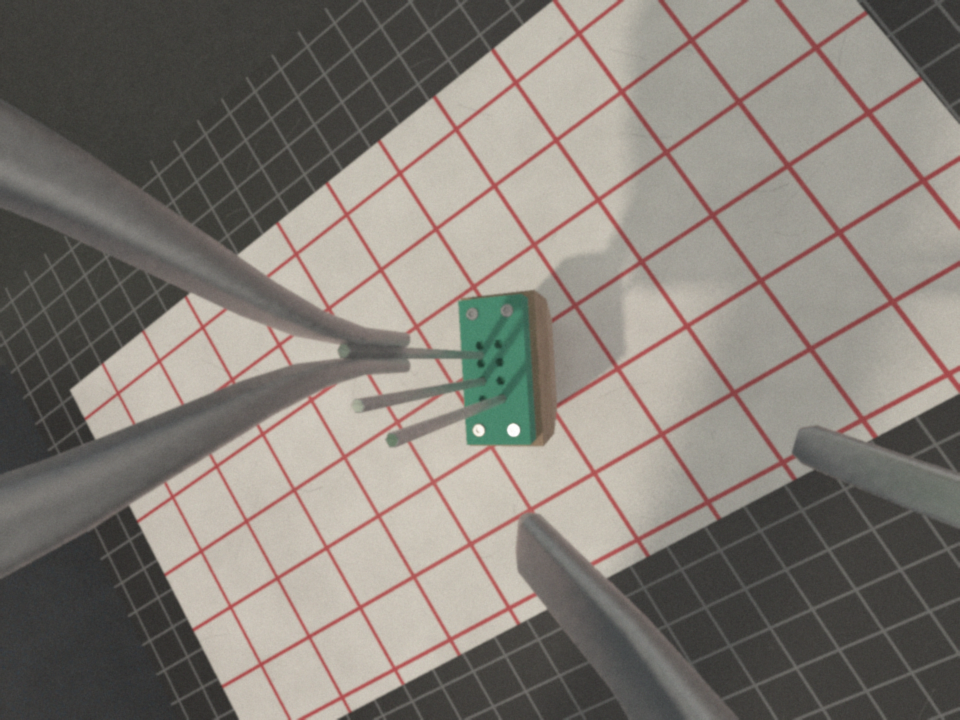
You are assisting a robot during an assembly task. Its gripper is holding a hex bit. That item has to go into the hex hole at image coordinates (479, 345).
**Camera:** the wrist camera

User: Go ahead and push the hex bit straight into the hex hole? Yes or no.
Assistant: No. Twist the hex bit 8° counterclockwise, as seen from its back end. Shift the hex bit 3.6 mm toward the top of the picture. Then slide it straight in.
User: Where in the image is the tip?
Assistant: (480, 355)
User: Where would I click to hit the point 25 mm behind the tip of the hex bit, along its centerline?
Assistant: (454, 354)
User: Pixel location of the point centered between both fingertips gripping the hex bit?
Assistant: (397, 352)
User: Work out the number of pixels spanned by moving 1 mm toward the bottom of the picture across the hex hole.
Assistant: 2.8
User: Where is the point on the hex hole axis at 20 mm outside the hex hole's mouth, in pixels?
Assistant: (459, 344)
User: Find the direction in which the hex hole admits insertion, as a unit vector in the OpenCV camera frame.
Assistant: [0.32, -0.01, 0.95]
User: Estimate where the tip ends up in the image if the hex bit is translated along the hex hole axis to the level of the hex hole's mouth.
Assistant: (480, 355)
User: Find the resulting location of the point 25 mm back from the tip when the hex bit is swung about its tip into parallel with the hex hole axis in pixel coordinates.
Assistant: (454, 355)
